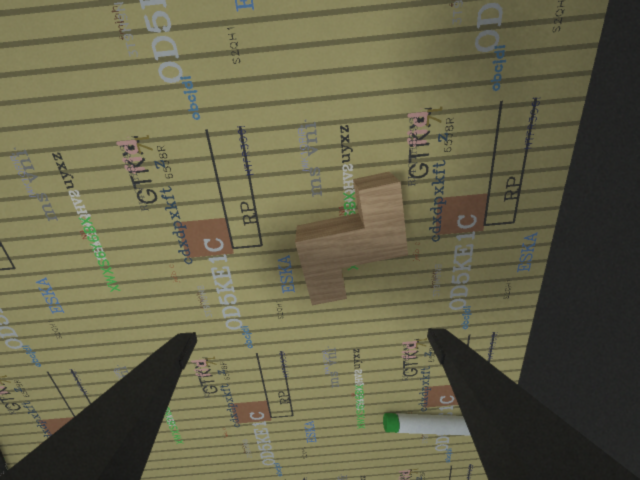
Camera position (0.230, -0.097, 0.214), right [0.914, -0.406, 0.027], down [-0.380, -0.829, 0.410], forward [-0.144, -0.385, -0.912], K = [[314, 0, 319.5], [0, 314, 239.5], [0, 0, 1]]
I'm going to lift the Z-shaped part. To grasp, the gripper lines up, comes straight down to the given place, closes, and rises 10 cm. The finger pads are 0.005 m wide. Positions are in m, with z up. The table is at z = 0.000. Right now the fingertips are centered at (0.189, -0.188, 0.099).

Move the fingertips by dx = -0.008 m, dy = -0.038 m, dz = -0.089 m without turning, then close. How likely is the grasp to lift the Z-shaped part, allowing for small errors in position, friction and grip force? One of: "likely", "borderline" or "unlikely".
unlikely
